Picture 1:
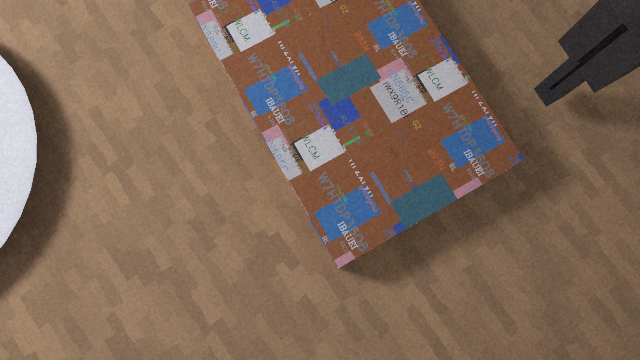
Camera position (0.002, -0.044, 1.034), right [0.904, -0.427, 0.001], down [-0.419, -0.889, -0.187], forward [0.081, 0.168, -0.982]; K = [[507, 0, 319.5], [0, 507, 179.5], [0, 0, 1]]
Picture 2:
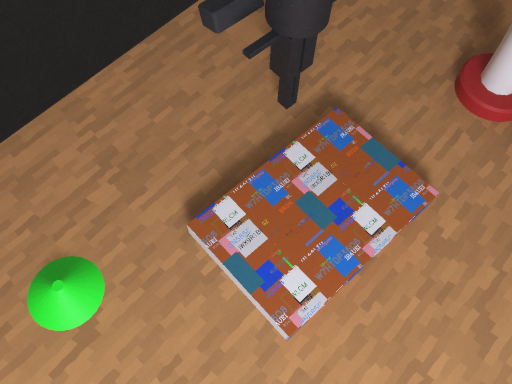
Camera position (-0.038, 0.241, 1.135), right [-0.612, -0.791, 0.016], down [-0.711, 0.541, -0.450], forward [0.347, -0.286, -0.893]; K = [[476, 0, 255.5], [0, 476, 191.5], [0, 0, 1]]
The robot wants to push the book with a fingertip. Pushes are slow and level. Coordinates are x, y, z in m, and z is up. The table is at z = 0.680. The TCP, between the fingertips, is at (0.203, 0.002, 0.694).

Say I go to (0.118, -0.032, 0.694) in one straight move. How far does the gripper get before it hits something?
About 0.042 m
